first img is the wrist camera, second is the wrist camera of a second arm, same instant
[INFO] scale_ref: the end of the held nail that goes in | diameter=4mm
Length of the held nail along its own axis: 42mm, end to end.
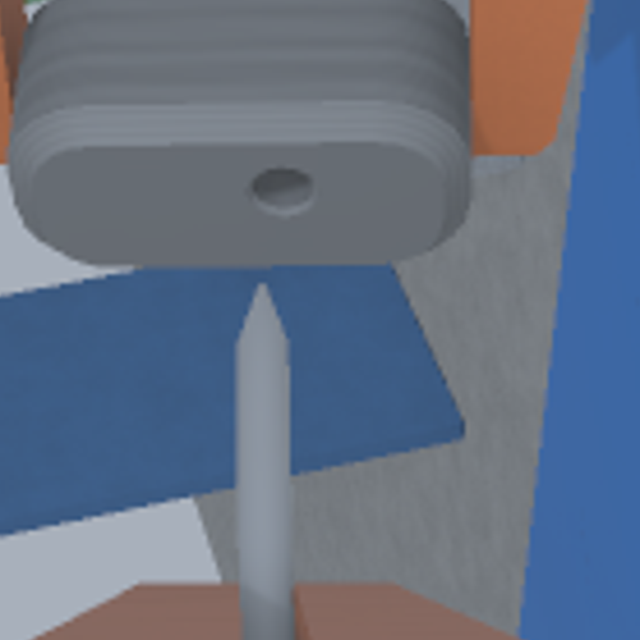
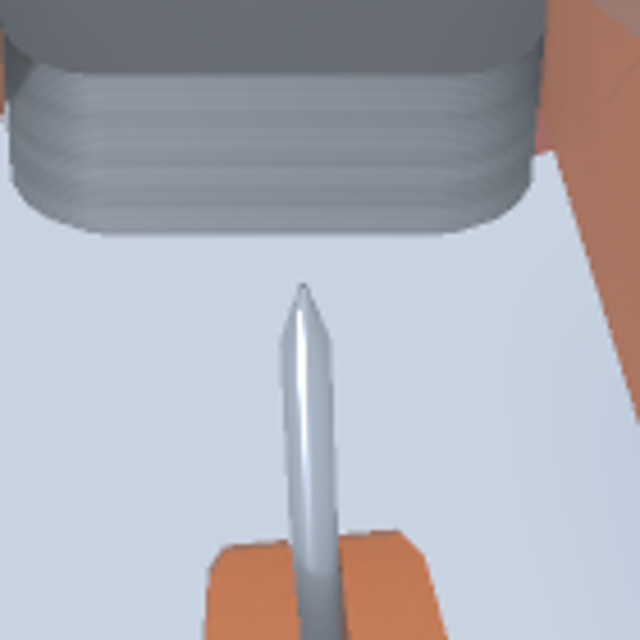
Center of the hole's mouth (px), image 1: (283, 192)
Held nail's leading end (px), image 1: (262, 286)
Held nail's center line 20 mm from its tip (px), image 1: (264, 494)
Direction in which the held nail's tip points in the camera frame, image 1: [-0.01, -0.84, 0.55]
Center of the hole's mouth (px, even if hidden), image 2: (322, 183)
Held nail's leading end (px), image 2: (302, 285)
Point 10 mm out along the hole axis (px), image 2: (319, 285)
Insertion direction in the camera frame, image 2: [0.00, -0.84, -0.54]
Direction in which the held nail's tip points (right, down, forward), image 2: [-0.05, -0.83, -0.55]
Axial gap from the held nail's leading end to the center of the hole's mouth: 9.9 mm
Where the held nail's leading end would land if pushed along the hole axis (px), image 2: (305, 184)
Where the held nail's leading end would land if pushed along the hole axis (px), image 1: (267, 192)
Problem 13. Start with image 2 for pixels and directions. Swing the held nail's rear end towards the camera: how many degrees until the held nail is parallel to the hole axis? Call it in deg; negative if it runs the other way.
0
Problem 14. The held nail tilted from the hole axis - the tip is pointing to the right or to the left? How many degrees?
3 deg left
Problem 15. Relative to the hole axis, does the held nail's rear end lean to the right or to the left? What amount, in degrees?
3 deg right
